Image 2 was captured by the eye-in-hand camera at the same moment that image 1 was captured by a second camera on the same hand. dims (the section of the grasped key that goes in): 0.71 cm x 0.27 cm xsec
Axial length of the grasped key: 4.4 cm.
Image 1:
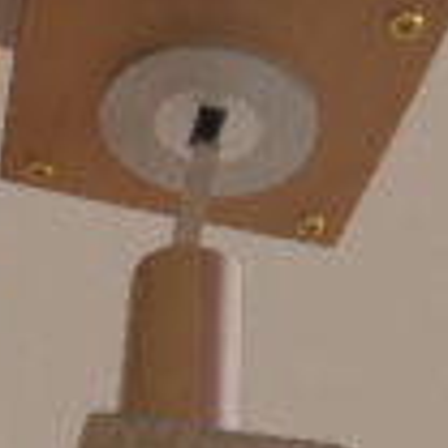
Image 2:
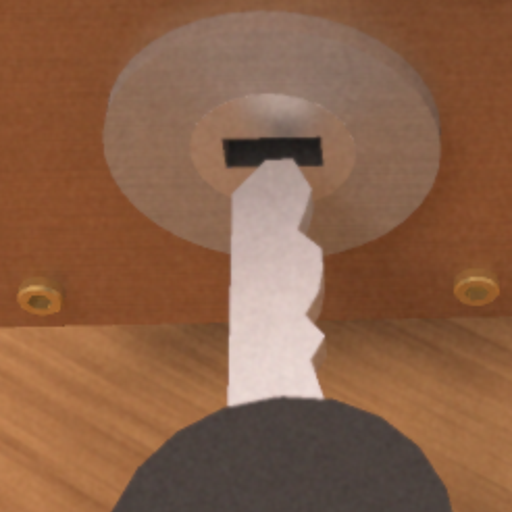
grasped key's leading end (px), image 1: [206, 145]

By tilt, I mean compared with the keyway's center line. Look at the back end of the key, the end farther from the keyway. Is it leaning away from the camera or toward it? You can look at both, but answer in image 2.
Away
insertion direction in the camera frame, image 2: [-0.03, -0.67, 0.74]
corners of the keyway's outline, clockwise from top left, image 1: [200, 103], [228, 109], [213, 151], [186, 145]
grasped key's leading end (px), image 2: [280, 170]
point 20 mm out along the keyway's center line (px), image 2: [253, 359]
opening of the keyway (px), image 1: [207, 127]
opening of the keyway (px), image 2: [273, 152]
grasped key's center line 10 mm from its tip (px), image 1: [191, 210]

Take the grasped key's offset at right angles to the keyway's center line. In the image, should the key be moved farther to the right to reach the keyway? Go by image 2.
No
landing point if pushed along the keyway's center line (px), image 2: [282, 149]
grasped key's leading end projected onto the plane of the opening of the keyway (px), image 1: [207, 132]

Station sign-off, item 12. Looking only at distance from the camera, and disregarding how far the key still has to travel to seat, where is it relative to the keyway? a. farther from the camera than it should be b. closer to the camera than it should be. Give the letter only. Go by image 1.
a

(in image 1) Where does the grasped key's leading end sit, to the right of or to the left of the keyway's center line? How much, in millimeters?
right, 0.2 mm
